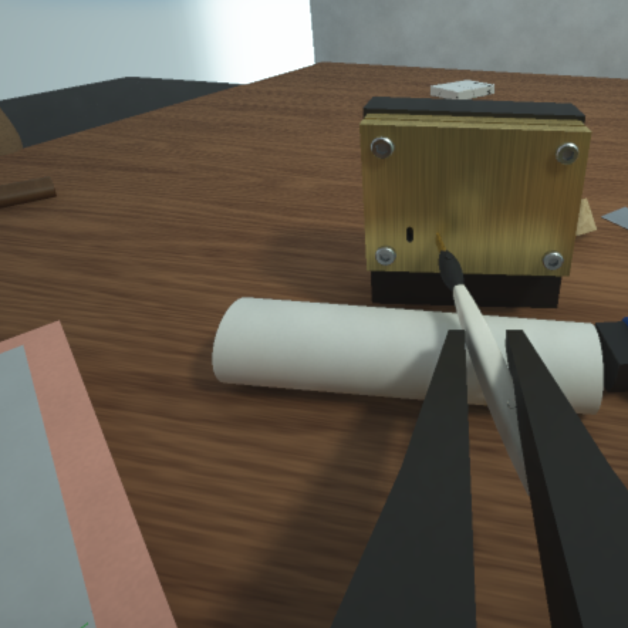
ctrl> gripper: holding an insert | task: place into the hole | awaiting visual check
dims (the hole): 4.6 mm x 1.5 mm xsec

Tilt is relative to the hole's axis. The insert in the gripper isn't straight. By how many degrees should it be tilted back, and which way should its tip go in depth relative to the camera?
9°, tip away from the camera

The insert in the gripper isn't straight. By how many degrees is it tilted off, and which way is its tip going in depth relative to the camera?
9°, tip toward the camera

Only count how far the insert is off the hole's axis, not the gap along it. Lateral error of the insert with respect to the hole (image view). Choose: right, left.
Right

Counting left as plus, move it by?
7 mm

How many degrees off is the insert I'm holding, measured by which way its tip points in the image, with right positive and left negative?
-19°
